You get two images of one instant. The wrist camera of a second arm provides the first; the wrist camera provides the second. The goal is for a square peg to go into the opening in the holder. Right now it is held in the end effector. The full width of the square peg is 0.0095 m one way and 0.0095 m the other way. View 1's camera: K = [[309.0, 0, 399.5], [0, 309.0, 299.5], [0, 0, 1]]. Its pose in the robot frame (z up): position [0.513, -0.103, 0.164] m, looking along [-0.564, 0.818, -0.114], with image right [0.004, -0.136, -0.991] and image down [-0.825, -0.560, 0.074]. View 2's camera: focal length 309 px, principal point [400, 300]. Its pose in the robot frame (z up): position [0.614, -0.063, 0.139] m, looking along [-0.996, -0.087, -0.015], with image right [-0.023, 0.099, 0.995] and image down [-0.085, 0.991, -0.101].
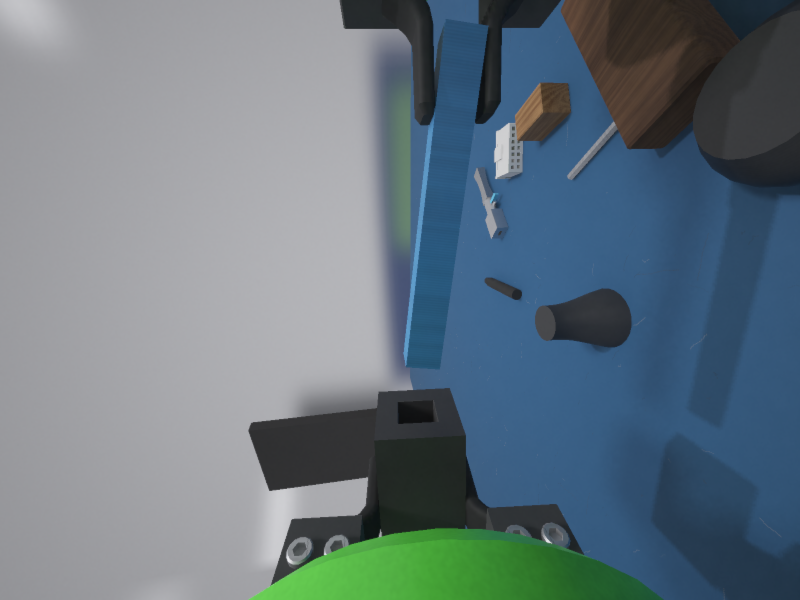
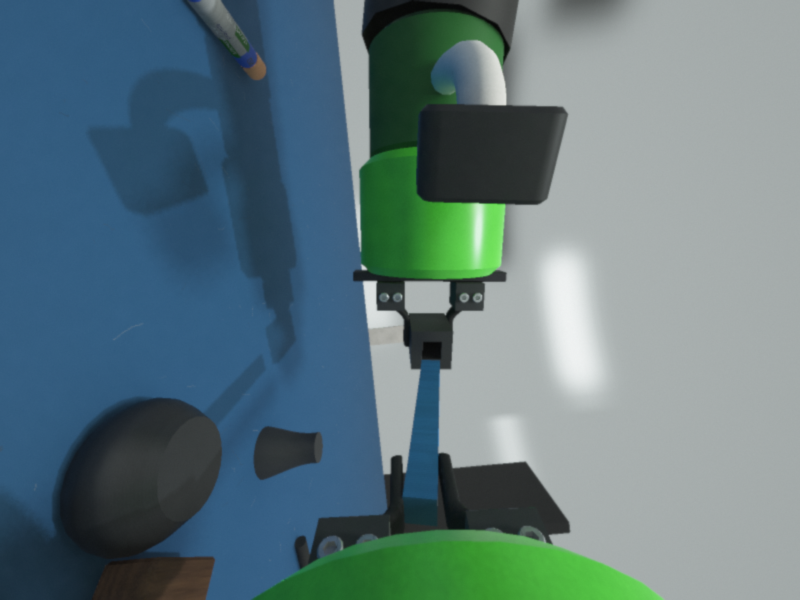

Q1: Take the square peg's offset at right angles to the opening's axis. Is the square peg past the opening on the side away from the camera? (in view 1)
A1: Yes
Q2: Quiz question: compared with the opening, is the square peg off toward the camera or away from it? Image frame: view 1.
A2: Away from it
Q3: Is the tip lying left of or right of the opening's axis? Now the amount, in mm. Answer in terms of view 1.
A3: 1.7 mm right
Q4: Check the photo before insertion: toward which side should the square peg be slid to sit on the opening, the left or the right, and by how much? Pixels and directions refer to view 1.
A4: The left, 1.7 mm
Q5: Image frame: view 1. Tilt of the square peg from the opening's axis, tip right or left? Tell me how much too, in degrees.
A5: 8° left
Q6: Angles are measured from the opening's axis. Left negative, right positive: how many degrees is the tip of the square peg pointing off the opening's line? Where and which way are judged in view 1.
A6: -8°
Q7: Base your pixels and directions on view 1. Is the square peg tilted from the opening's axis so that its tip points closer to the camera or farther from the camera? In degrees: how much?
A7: 1° closer
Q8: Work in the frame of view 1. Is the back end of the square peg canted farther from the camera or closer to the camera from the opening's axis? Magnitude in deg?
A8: 1° farther
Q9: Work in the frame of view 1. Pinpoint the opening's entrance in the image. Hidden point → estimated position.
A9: [416, 410]
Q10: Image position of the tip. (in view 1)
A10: [420, 361]
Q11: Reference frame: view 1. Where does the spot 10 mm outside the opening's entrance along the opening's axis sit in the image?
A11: [415, 379]
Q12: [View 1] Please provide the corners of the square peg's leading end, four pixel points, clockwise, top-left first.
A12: [403, 353], [434, 355], [439, 369], [405, 367]
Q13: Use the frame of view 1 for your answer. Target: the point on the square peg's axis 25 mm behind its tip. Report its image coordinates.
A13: [431, 276]
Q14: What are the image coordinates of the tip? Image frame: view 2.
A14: [430, 368]
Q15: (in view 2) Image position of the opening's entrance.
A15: [431, 350]
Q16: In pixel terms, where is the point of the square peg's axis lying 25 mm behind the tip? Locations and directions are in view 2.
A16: [428, 395]
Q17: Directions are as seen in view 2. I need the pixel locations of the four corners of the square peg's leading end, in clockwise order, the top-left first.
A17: [421, 359], [439, 360], [439, 376], [422, 376]
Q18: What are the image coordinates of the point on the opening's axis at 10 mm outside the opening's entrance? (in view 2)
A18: [433, 358]
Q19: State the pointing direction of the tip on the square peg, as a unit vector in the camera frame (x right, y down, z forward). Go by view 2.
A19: [0.13, -0.27, 0.95]
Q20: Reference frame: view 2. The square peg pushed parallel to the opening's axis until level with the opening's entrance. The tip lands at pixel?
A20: [428, 356]
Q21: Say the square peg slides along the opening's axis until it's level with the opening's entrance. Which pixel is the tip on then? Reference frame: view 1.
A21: [422, 403]
